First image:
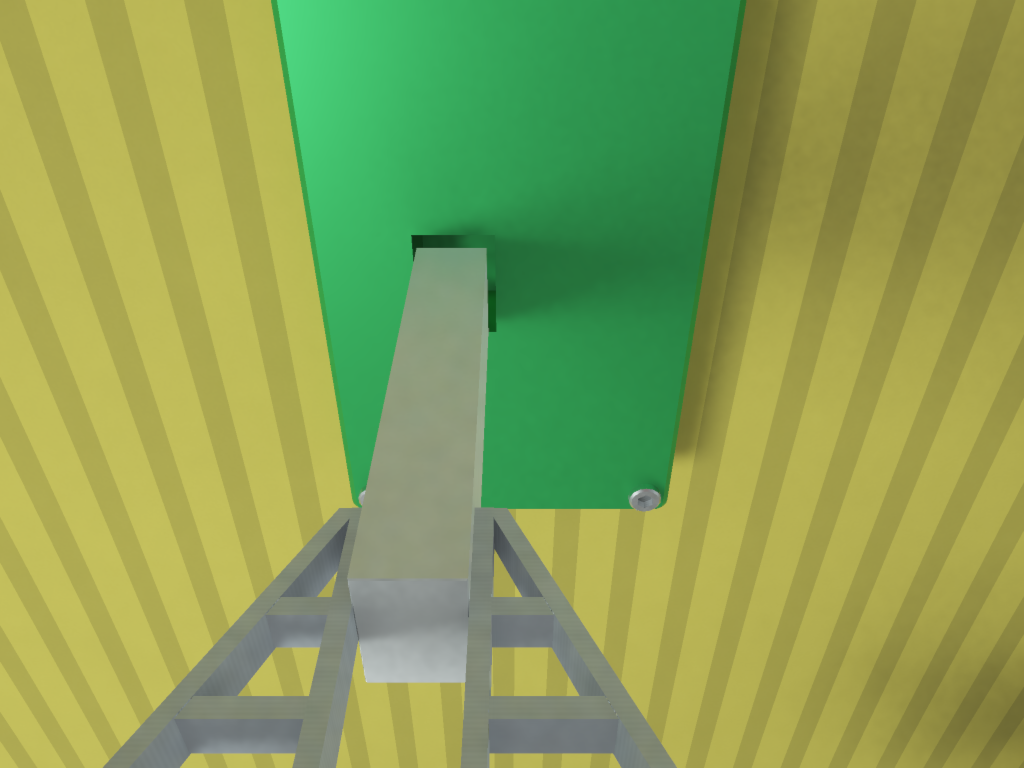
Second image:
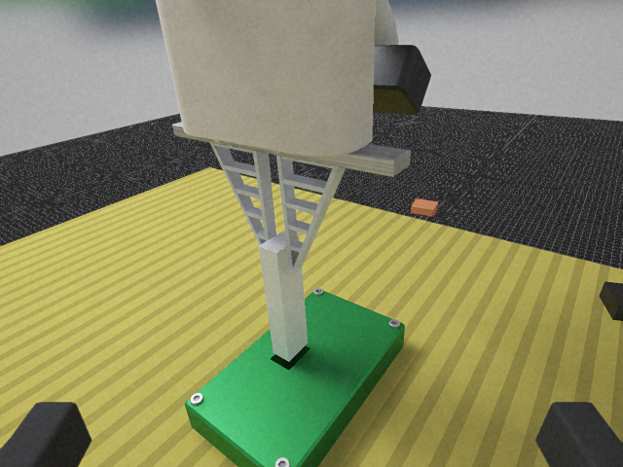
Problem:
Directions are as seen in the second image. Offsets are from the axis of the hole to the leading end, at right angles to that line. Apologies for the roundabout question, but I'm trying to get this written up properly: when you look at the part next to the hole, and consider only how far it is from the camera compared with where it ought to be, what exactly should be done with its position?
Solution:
Move it closer to the camera

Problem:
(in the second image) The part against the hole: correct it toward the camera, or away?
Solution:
toward the camera

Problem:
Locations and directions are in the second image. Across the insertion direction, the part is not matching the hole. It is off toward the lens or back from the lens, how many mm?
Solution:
Back from the lens, 1 mm.
